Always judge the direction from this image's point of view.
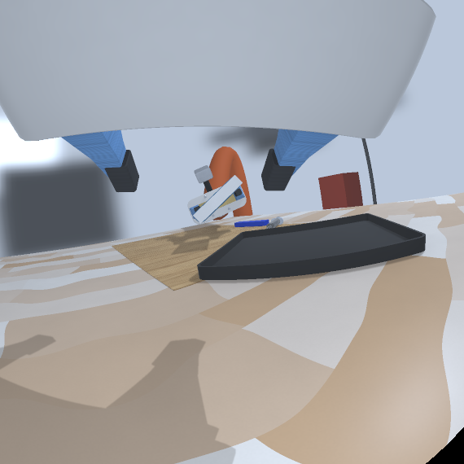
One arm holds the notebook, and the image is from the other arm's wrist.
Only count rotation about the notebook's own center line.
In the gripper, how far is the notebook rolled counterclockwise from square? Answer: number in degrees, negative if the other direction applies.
21
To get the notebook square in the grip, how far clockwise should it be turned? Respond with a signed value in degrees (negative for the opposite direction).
21
